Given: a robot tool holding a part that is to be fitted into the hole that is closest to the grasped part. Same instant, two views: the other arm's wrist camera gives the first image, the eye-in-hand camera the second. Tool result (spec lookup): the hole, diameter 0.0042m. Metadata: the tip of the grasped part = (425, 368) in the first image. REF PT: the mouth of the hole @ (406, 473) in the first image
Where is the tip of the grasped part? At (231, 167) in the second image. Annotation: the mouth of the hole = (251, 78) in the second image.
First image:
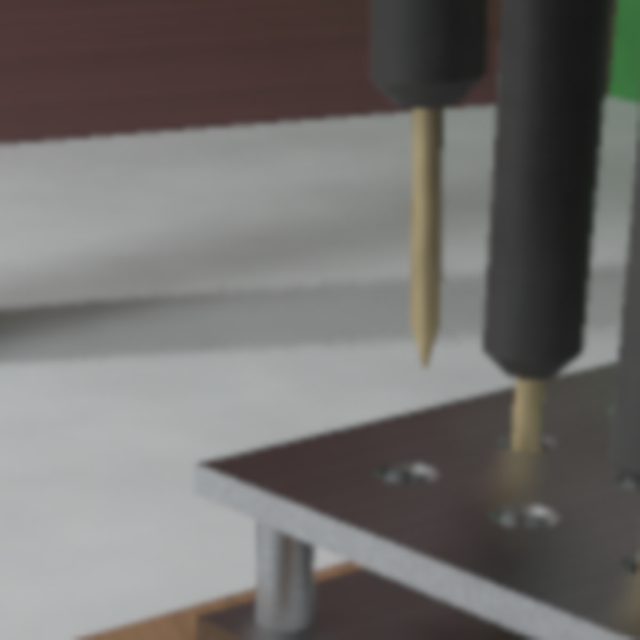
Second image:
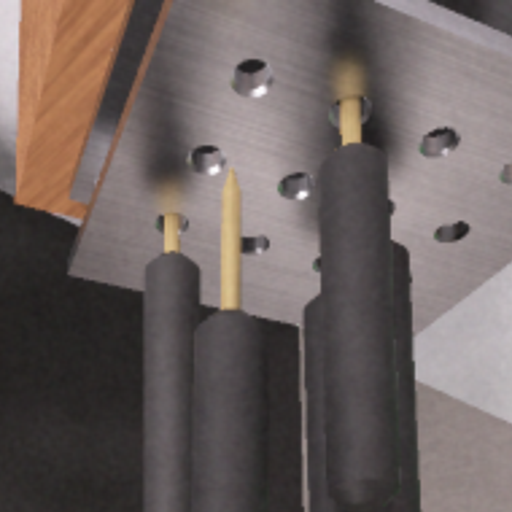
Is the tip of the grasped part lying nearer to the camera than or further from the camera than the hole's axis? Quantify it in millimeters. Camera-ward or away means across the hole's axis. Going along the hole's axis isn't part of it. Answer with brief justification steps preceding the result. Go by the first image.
The first image: leading end at (425, 368), hole at (406, 473)
The second image: leading end at (231, 167), hole at (251, 78)
Let g be the gap along the axis, d the offset away from the first image's camera, and s the offset to the right in the first image
s ≈ 1.1 mm
In the first image it looks 8.1 mm out along the axis: 0.95 g + 0.31 d = 8.1
In the second image it looks -2.5 mm across the axis (right is positive): 0.94 d + 0.35 s = -2.5
Solving: g = 9.5 mm, d = -3.1 mm
Final answer: 3.1 mm nearer

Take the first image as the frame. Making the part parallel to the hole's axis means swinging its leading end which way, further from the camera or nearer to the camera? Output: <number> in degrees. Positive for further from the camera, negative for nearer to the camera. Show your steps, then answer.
If it were straight, the part would be seen about 75° from end-on
It's seen about 75° from end-on
Its back end leans 75 - 75 = 0°
Final answer: 0

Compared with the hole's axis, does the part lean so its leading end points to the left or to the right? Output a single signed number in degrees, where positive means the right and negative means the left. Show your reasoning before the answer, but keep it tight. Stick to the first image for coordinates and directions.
Leading end at (425, 368)
20 mm back along its center line: (427, 96)
If it were straight, that would be at (437, 96)
The difference has a component of 9.5 px to the left
At about 13.81 px/mm, that's 9.5 / 13.81 = 0.7 mm
Its back end leans asin(0.7 / 20) = 2° that way, so its leading end points to the right
Final answer: 2

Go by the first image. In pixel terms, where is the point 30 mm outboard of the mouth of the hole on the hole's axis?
(422, 82)

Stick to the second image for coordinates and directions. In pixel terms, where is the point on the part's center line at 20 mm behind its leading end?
(230, 323)

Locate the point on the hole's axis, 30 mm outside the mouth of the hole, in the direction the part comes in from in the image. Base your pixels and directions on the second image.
(256, 319)

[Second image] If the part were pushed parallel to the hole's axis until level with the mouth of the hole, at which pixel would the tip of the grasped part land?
(230, 95)

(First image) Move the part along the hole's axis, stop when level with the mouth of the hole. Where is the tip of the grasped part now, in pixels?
(419, 486)

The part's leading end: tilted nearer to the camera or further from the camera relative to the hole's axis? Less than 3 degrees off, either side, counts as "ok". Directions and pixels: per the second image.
ok

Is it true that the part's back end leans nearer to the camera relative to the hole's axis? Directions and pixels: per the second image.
Yes
